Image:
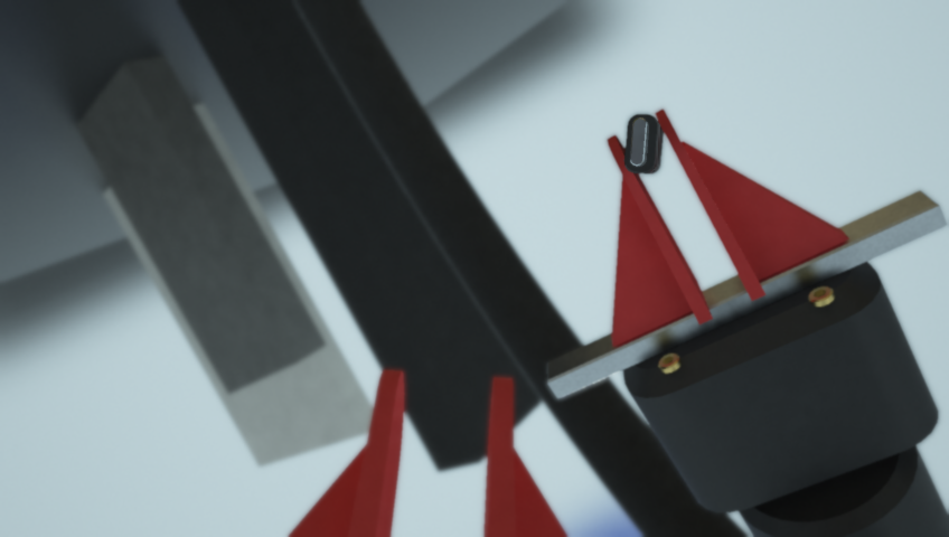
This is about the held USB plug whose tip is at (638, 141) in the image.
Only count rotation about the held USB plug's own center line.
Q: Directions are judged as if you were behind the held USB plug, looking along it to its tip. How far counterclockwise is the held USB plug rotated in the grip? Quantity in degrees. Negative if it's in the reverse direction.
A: 31
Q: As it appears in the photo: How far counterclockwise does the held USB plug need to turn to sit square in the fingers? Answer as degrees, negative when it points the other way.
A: 31
